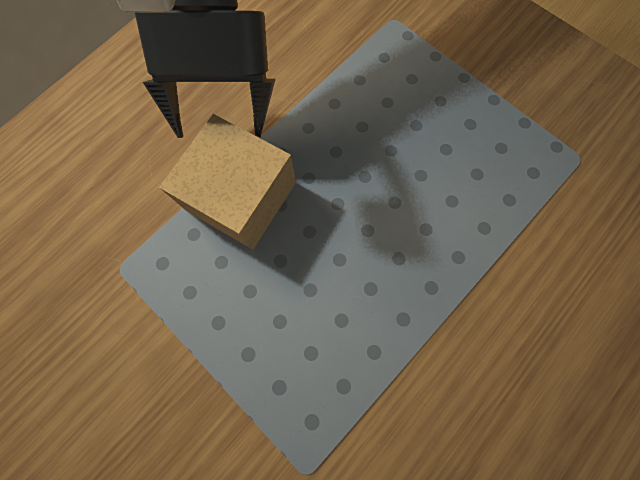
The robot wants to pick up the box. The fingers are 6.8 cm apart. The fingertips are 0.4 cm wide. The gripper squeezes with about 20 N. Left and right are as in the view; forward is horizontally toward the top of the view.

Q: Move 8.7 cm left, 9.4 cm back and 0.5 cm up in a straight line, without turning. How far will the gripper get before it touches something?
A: About 0.4 cm
